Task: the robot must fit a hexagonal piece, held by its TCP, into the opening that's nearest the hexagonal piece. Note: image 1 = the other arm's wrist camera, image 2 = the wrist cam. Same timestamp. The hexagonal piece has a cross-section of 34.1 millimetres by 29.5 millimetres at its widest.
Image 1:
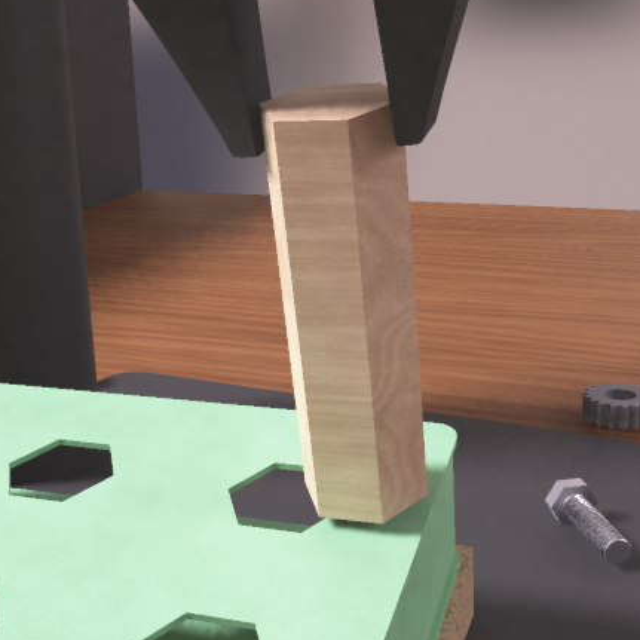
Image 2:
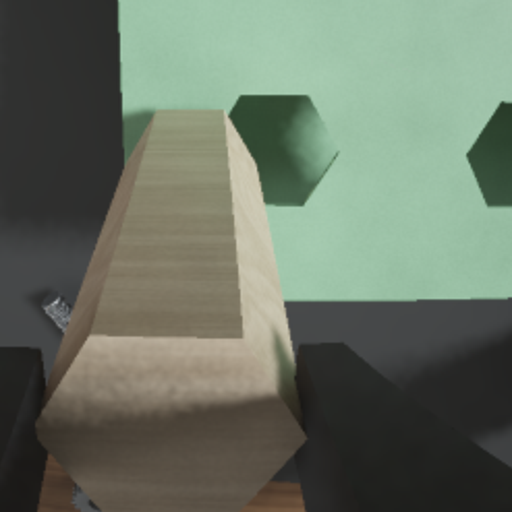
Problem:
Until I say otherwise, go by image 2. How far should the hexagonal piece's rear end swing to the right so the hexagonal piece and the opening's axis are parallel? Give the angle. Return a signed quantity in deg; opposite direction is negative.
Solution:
-1

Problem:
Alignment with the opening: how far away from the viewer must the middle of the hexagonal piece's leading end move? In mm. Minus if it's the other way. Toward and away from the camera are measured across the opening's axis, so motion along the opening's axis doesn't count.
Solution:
-1.4

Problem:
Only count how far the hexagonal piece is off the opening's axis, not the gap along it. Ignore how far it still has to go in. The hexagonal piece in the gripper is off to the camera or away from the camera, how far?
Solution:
Away from the camera, 1.4 mm.

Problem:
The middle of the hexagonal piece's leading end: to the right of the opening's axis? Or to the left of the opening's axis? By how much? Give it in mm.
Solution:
left, 21.8 mm

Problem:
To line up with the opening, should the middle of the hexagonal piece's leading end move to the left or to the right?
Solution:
right
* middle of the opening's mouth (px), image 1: (287, 496)
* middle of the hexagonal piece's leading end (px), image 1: (365, 488)
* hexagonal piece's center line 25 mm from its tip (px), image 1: (357, 408)
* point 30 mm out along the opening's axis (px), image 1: (277, 402)
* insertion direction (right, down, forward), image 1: [0.10, 0.88, 0.46]
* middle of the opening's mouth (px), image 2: (273, 151)
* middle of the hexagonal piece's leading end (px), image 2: (190, 164)
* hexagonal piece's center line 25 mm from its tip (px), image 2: (188, 198)
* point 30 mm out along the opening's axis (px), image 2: (282, 191)
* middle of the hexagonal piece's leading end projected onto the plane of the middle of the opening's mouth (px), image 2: (191, 160)
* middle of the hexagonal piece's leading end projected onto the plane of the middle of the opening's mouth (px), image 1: (366, 499)

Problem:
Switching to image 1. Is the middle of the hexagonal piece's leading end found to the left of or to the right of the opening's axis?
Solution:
right

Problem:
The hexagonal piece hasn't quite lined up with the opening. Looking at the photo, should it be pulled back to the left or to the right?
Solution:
It should be pulled back to the left.
